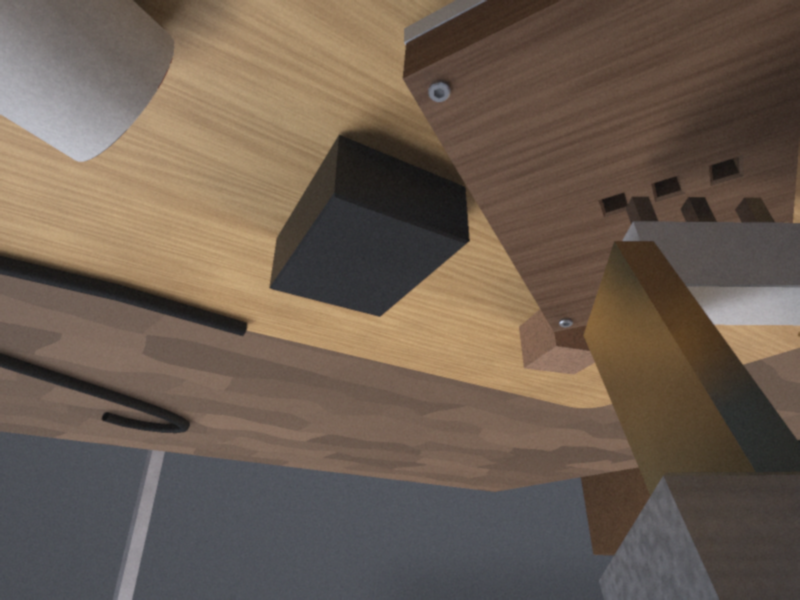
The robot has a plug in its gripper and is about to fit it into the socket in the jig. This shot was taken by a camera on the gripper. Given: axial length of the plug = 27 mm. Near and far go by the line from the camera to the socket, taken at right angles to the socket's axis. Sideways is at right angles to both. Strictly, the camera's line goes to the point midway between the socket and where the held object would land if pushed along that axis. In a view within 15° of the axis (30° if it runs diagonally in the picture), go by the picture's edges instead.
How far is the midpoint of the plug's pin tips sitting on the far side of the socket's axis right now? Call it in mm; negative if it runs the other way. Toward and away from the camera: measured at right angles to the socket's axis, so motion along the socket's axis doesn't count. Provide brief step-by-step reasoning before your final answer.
Leading end at (692,203), socket at (668,188)
Gap along the axis ≈ 11.0 mm
Pushed straight in, it lands at (679,168)
Its miss has a component of 14.9 px to the near side
Scale that way ≈ 2.93 px/mm
Offset = 14.9 / 2.93 = 5.1 mm
So: -5.1
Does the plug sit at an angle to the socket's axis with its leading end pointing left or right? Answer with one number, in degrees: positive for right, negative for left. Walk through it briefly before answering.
Leading end at (692,203)
20 mm back along its center line: (726,276)
If it were straight, that would be at (720,277)
The difference has a component of 6.1 px right
At about 6.1 px/mm, that's 6.1 / 6.1 = 1.0 mm
Its rear end leans asin(1.0 / 20) = 3° that way, so its leading end points left
So: -3
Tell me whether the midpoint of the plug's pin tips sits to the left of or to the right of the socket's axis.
Right
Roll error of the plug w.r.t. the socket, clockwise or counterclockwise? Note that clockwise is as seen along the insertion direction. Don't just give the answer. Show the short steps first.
Across its leading end, its midline runs from (628,202) to (756,203)
Matched to the socket, that would run from (625,225) to (766,178)
So it's rolled about 30° clockwise
So: Clockwise
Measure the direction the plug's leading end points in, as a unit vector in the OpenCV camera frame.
[0.00, -0.82, 0.57]
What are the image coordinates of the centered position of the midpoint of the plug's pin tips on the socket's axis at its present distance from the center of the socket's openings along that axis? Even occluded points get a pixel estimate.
(680,222)
